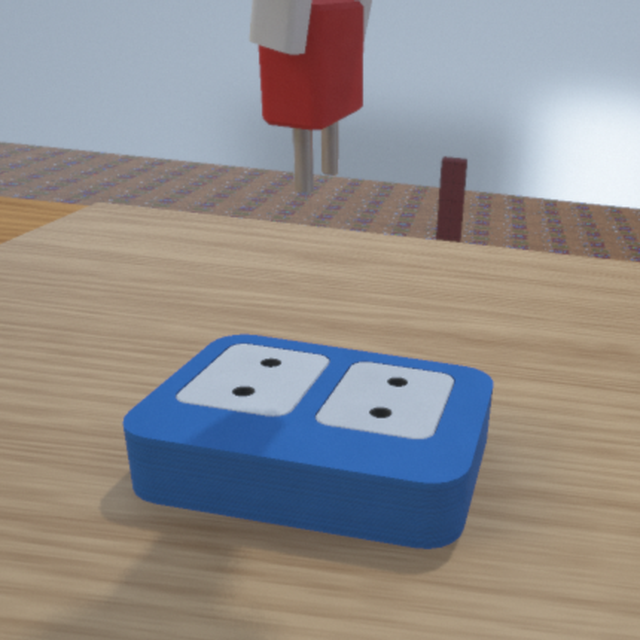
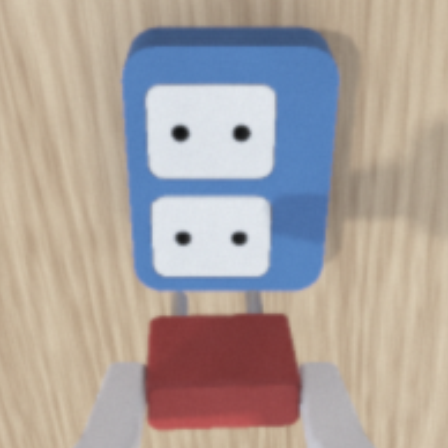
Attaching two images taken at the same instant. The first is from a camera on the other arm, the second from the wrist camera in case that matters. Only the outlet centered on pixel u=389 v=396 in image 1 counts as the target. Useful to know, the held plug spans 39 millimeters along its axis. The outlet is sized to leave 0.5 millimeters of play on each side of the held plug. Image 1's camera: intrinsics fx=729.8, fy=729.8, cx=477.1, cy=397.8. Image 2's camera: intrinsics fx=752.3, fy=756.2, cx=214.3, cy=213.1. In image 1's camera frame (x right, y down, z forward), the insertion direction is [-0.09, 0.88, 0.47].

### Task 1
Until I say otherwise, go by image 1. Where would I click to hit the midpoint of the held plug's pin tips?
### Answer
(318, 182)
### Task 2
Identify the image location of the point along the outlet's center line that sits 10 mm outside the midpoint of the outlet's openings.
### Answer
(390, 364)
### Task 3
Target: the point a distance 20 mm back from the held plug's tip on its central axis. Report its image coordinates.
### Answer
(316, 95)
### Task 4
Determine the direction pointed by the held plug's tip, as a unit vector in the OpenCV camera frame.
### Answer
[-0.09, 0.86, 0.51]
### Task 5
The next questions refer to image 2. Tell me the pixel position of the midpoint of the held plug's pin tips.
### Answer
(216, 296)
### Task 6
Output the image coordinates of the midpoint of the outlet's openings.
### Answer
(211, 133)
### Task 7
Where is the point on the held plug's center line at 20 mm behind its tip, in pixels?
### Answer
(219, 347)
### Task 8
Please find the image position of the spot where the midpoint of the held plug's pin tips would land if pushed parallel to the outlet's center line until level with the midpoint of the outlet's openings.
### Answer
(215, 189)
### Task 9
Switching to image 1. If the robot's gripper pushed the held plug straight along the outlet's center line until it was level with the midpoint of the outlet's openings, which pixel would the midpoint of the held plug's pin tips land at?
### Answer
(319, 388)
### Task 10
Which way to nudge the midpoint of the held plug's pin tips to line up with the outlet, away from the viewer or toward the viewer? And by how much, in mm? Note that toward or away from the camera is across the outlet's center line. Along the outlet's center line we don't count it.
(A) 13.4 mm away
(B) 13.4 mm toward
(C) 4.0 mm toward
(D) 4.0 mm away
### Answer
C
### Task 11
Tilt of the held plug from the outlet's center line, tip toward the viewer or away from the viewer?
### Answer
Away
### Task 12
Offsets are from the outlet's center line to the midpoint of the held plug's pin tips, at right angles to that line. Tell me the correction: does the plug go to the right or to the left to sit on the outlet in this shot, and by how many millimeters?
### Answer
To the right, 19.4 millimeters
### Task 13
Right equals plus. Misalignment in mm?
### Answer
-19.4 mm
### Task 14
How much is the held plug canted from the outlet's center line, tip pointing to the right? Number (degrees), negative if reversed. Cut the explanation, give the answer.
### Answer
+1
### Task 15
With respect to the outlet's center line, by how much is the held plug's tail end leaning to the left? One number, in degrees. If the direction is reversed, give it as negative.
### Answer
+1
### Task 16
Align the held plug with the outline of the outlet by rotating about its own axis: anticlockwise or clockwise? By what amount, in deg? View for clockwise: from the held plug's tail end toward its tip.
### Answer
0°
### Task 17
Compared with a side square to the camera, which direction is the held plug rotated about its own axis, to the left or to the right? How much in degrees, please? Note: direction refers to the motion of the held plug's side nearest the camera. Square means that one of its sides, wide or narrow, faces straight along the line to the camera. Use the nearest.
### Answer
Left, 19°
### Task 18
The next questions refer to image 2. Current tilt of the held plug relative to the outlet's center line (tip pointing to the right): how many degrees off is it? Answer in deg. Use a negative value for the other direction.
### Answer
-2
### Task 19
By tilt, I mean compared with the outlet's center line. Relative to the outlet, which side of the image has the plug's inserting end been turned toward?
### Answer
Left
